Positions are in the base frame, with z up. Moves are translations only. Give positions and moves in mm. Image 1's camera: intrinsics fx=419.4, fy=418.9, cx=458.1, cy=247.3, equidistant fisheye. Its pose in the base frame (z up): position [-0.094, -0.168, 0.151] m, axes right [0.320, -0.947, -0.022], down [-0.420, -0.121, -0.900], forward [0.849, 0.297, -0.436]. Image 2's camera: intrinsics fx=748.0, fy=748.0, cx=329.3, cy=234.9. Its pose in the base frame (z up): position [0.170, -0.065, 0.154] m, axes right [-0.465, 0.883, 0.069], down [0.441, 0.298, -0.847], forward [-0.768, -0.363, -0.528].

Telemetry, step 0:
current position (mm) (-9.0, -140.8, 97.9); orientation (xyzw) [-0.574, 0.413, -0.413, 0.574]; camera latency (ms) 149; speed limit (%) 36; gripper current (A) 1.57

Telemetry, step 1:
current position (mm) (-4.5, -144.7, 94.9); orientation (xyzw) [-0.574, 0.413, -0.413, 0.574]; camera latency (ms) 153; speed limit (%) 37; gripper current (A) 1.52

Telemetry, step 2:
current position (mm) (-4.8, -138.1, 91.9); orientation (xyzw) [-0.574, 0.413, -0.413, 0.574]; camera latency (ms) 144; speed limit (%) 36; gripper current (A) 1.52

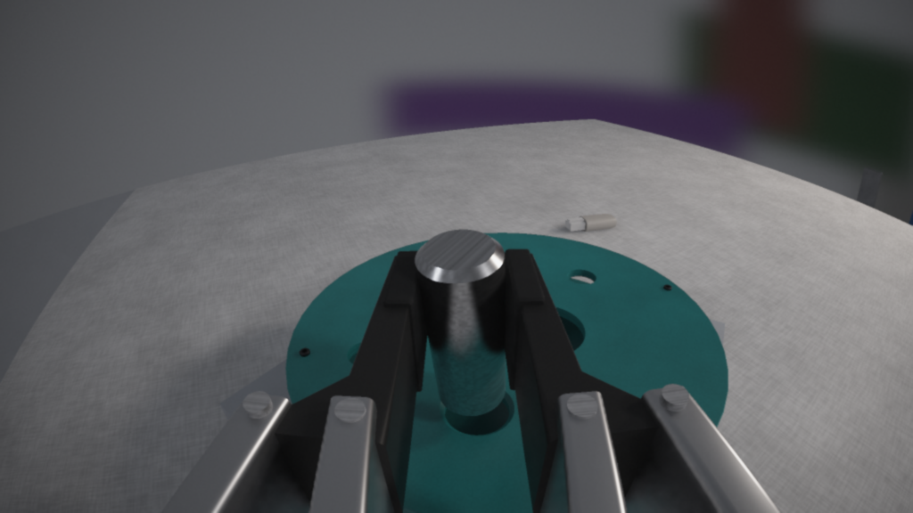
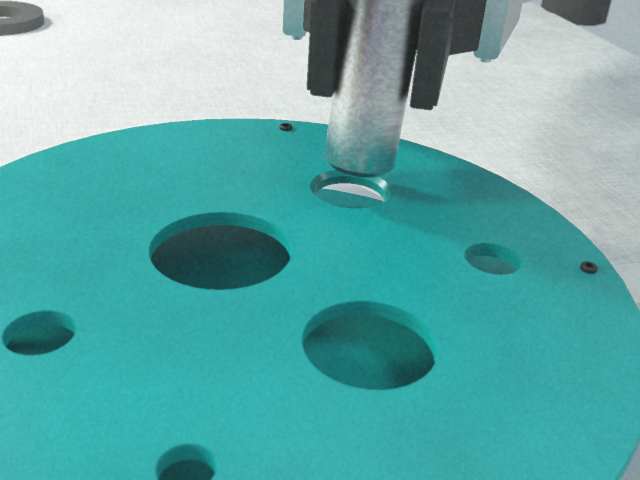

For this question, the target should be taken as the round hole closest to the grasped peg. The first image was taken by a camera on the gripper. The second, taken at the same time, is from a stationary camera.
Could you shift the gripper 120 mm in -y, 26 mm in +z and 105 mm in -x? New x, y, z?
(-109.8, -258.1, 117.9)

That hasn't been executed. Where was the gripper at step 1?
(-4.5, -144.7, 94.9)

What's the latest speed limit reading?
36%
